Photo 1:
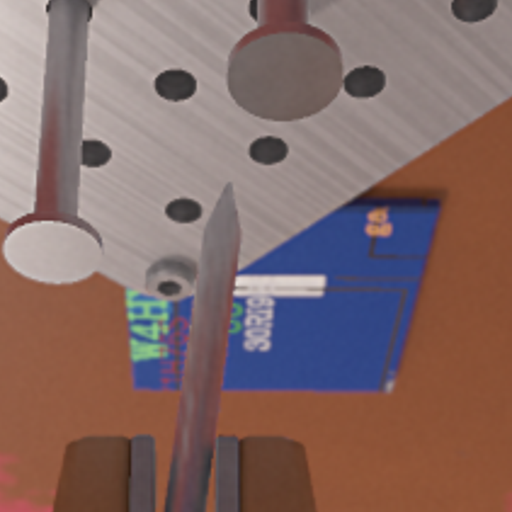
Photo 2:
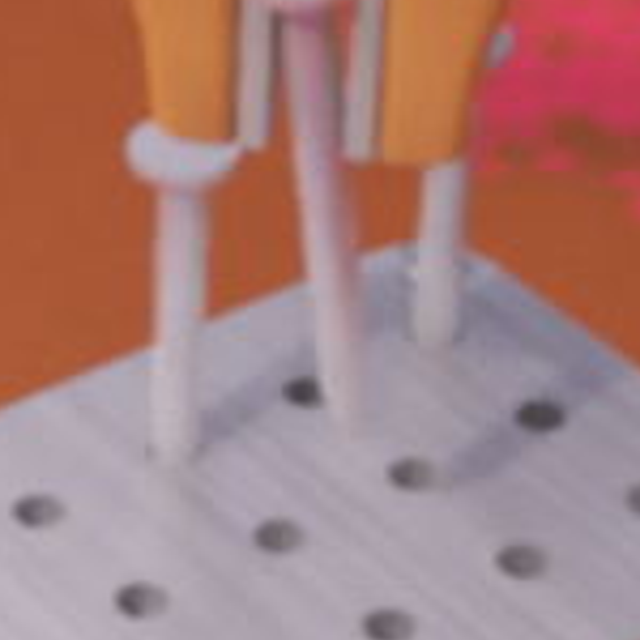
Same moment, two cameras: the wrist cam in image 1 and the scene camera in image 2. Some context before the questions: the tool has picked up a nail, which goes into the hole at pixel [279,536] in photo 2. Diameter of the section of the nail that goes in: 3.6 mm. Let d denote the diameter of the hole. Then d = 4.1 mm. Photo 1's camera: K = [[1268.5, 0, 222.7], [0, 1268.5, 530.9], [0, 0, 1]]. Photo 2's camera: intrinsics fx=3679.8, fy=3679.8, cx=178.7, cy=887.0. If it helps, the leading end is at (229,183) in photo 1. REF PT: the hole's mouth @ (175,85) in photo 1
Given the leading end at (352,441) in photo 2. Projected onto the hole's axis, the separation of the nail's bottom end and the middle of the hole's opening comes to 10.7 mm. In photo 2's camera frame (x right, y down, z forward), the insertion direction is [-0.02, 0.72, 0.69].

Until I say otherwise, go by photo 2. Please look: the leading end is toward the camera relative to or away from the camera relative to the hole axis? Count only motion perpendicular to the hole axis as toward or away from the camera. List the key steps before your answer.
Photo 2: leading end at (352,441), hole at (279,536)
Photo 1: leading end at (229,183), hole at (175,85)
Let g be the gap along the axis, d the offset away from photo 2's camera, and s the offset to the right in photo 2
s ≈ 4.9 mm
In photo 2 it looks 7.0 mm out along the axis: 0.78 g + 0.62 d - 0.01 s = 7.0
In photo 1 it looks 8.5 mm out along the axis: 0.7 g - 0.7 d - 0.1 s = 8.5
Solving: g = 10.7 mm, d = -2.1 mm
Final answer: Toward
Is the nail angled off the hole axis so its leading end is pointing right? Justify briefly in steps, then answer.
Leading end at (352,441)
30 mm back along its center line: (316,101)
If it were straight, that would be at (377,77)
The difference has a component of 59.2 px left
At about 15.2 px/mm, that's 59.2 / 15.2 = 3.9 mm
Its back end leans asin(3.9 / 30) = 7° that way, so its leading end points right
Final answer: Yes
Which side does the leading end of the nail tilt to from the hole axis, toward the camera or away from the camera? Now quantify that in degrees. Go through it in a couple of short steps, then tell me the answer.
If it were straight, the nail would be seen about 53° from end-on
It's seen about 48° from end-on
Its back end leans 53 - 48 = 5° toward the camera, so its leading end points away from the camera
Final answer: Away, 5°
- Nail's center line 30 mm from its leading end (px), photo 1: (189,479)
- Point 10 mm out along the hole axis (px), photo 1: (174,166)
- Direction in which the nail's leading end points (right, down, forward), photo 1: [0.12, -0.93, 0.34]
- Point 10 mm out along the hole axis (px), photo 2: (285,427)
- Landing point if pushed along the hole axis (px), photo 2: (345,557)
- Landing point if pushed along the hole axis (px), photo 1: (228,97)
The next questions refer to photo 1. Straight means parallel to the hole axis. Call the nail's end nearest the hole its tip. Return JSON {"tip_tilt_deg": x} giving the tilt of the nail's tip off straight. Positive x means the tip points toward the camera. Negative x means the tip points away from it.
{"tip_tilt_deg": 6}
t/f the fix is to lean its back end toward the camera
true
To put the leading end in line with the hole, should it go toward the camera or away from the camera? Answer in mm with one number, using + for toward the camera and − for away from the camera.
1.5
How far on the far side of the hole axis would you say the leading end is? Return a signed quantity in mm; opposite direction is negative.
1.5
